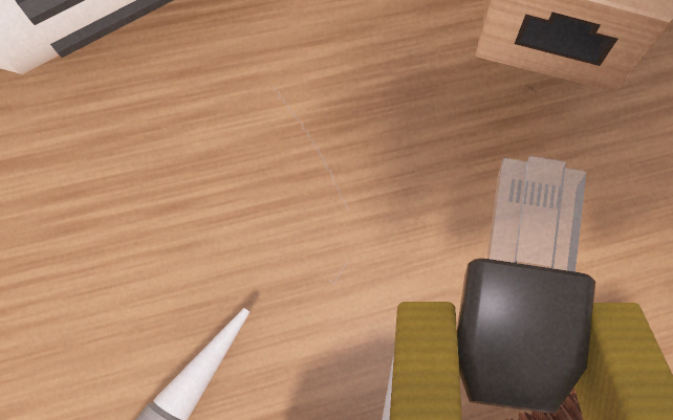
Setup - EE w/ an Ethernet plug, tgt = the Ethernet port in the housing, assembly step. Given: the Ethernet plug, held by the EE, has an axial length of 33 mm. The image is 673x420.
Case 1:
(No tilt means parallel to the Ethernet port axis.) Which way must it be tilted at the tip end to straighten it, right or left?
right
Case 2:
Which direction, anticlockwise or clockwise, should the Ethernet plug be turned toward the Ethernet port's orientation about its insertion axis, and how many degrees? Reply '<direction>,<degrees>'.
clockwise,4
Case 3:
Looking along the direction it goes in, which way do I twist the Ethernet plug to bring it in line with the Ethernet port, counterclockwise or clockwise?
Twist it 4° clockwise.
